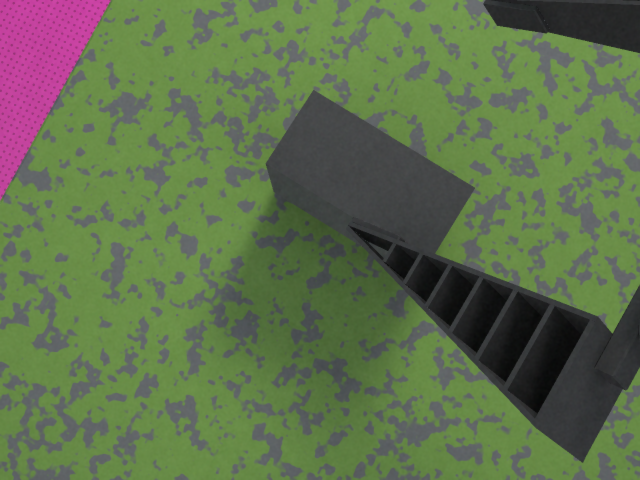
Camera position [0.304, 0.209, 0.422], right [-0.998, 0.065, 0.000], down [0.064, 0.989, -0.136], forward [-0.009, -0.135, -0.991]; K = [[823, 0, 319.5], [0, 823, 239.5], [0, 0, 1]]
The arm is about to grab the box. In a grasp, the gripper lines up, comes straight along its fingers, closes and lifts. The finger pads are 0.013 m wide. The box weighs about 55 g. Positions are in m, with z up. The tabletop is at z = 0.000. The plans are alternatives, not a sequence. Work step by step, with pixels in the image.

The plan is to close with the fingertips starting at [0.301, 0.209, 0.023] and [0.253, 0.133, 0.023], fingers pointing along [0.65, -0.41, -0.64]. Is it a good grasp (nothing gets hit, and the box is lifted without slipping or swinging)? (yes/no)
Open fingertips: [326, 352] and [414, 189]
Their height above the table: 0.023 m
Way in: a finger hits the box at [468, 194].
Answer: no

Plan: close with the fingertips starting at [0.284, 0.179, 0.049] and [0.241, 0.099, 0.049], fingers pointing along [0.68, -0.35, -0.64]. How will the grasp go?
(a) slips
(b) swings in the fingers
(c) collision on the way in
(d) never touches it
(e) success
Open fingertips: [361, 283] and [438, 106]
Their height above the table: 0.049 m
Way in: clear.
The fingers overlap it by 0.032 m from their tips.
Width at the pads: 0.041 m
Once gripped, the pads press on it head-on.
Weight: about 55 g
Center of mass: [366, 190]
The pads can hold that.
Answer: e

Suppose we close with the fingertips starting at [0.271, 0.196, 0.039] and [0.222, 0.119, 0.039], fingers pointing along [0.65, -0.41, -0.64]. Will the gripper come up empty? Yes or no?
Open fingertips: [390, 319] and [479, 151]
Their height above the table: 0.039 m
Way in: clear.
The fingers overlap it by 0.011 m from their tips.
Width at the pads: 0.039 m
Once gripped, the pads press on it head-on.
Weight: about 55 g
Center of mass: [366, 190]
The pads can hold that.
Answer: No

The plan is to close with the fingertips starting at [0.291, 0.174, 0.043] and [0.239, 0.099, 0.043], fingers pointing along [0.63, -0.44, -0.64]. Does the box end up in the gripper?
Open fingertips: [343, 274] and [441, 110]
Their height above the table: 0.043 m
Way in: clear.
The fingers overlap it by 0.038 m from their tips.
Width at the pads: 0.040 m
Once gripped, the pads press on it head-on.
Weight: about 55 g
Center of mass: [366, 190]
The pads can hold that.
Answer: Yes.

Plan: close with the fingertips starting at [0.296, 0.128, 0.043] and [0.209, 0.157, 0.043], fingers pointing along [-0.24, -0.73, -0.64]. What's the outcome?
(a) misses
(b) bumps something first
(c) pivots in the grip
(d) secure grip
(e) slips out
Open fingertips: [326, 177] and [515, 226]
Their height above the table: 0.043 m
Way in: a finger hits the box at [318, 196].
Answer: b
